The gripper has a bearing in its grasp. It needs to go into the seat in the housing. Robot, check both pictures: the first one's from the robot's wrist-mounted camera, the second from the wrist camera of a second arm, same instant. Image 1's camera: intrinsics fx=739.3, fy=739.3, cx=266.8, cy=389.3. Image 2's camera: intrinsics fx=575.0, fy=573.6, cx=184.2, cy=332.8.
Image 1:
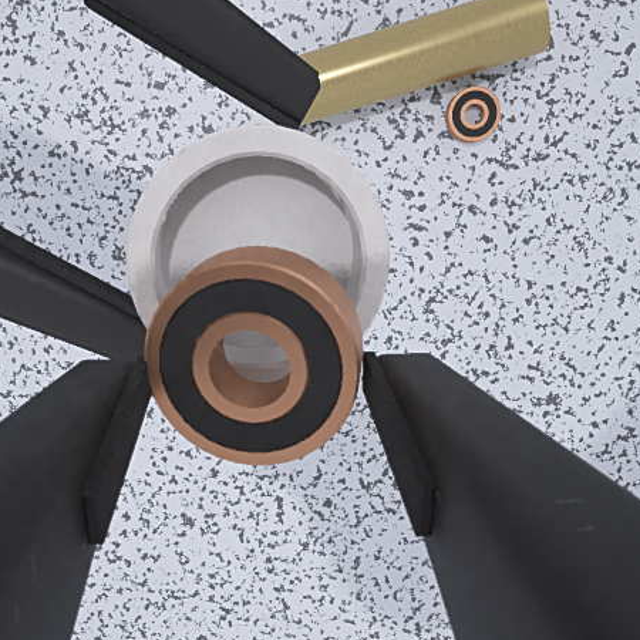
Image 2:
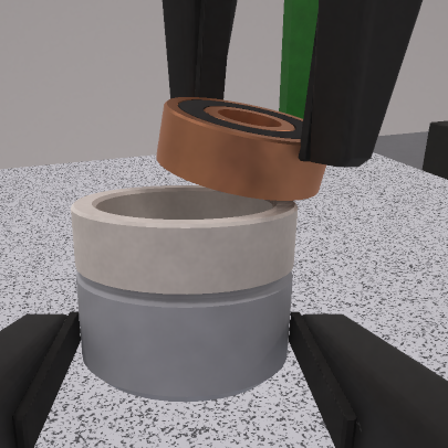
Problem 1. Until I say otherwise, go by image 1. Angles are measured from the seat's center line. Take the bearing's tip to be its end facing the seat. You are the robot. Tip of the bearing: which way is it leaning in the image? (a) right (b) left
a

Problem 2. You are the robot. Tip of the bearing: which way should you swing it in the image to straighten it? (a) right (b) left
b

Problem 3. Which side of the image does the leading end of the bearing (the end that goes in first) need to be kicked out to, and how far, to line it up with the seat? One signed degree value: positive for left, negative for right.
12.5°

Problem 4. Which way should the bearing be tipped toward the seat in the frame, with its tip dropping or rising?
dropping

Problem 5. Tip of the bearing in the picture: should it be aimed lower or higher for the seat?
lower

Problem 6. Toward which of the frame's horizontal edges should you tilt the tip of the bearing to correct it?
Toward the bottom edge

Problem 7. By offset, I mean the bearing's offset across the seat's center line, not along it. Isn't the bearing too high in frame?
No
